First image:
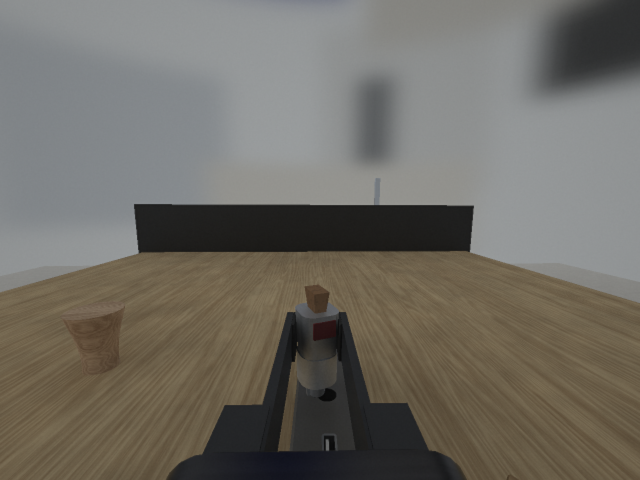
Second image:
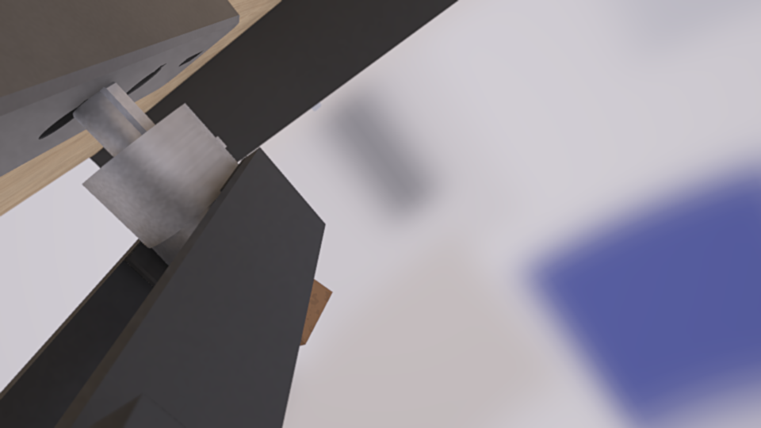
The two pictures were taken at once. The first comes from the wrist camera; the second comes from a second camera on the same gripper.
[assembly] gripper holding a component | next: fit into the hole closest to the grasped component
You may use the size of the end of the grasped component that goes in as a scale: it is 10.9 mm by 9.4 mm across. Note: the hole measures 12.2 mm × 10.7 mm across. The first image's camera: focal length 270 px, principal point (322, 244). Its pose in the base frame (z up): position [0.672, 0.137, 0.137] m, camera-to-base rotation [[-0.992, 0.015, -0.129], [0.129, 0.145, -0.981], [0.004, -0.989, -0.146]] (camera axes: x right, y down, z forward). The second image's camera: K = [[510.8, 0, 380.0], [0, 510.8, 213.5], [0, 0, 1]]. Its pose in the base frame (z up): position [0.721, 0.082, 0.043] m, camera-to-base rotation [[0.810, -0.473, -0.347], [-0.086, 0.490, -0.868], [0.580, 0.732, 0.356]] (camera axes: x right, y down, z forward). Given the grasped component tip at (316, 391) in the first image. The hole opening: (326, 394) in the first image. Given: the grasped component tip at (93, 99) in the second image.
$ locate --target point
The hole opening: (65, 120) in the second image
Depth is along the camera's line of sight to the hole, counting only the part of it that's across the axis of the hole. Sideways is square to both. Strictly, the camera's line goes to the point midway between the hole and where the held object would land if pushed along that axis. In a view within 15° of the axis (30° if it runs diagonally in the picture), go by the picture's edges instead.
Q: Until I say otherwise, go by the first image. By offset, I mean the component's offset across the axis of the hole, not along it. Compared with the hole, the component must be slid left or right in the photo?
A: Right
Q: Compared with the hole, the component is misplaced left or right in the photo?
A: Left
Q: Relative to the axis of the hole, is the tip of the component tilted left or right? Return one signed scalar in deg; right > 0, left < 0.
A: 0.0
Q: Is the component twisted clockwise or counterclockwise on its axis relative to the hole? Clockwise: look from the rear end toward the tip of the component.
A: counterclockwise
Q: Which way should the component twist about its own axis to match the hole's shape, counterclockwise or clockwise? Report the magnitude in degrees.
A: 21.9 degrees clockwise
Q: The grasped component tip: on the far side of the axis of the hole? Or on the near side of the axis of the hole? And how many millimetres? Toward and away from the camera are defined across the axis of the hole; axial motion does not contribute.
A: 2 mm to the far side
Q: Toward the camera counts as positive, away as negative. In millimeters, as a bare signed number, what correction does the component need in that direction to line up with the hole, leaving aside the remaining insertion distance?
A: 2
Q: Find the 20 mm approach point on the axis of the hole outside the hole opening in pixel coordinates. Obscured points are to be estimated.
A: (327, 362)
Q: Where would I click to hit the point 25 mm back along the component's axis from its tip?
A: (316, 351)
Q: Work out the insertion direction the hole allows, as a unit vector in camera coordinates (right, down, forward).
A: [0.00, 0.99, 0.15]
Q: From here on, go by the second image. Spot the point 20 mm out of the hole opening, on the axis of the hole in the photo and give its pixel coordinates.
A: (147, 202)
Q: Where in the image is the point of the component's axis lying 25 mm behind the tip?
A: (191, 201)
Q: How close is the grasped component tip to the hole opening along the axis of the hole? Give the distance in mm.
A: 0 mm
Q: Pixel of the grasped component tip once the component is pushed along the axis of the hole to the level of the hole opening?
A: (93, 98)
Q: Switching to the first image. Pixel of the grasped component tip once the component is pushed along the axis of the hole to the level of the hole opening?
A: (316, 392)
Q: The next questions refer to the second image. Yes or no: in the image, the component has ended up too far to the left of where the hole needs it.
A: No
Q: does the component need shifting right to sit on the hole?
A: no
